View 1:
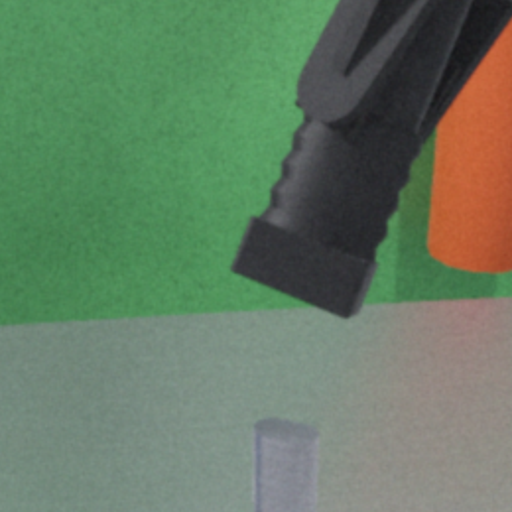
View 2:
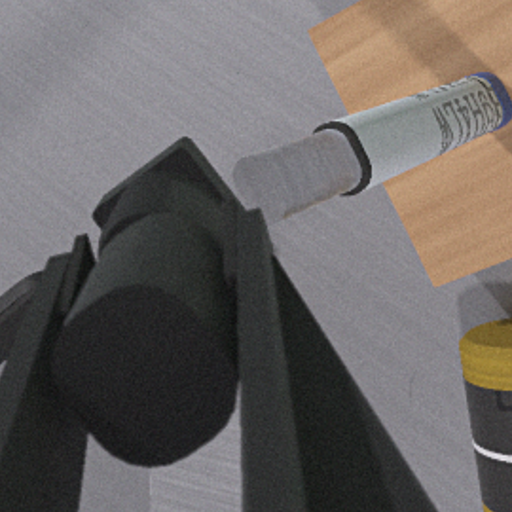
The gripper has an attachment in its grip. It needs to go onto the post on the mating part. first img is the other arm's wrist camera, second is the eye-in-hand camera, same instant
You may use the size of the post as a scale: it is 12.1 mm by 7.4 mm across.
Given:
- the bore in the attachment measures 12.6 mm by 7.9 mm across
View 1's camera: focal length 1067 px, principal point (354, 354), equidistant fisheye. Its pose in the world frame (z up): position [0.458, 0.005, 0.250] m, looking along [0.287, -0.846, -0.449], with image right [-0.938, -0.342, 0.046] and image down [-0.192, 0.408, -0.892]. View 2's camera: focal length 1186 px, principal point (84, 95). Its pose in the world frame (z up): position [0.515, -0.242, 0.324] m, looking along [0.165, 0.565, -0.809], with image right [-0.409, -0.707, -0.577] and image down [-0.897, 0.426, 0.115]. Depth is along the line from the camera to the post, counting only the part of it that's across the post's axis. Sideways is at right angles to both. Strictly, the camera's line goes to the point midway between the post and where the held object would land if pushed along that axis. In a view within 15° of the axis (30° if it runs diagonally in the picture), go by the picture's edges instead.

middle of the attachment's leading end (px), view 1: (295, 293)
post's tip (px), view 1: (285, 430)
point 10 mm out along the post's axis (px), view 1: (286, 381)
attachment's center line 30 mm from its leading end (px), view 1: (362, 128)
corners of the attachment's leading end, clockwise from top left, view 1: (227, 270), (249, 269), (359, 315), (347, 320)
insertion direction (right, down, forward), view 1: [-0.05, 0.89, 0.45]
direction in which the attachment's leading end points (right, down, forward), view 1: [-0.38, 0.92, 0.13]
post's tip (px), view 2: (258, 190)
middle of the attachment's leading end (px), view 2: (186, 223)
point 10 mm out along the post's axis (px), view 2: (229, 202)
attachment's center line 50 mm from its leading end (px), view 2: (155, 335)
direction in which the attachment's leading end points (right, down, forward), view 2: [0.15, -0.13, 0.98]
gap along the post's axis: 26 mm
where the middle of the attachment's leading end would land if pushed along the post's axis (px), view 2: (267, 191)
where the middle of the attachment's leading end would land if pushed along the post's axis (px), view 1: (292, 427)

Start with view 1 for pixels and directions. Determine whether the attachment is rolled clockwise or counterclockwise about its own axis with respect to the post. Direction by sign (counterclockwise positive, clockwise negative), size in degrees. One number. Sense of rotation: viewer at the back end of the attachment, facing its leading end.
8

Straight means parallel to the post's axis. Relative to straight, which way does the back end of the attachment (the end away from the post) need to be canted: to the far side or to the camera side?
Camera side

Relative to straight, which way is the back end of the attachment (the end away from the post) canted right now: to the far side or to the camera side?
Far side

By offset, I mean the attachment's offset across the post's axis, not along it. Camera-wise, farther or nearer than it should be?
Farther

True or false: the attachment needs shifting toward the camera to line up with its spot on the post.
True

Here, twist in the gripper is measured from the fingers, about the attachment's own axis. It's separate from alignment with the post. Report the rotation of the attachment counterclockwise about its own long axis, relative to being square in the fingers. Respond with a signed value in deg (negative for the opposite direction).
23

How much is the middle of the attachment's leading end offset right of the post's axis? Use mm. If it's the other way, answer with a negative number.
1

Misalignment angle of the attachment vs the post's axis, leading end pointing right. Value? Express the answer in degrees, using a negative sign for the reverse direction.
-20

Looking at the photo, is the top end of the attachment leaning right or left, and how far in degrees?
Right, 20°

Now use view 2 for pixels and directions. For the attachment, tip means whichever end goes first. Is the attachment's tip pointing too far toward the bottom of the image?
No
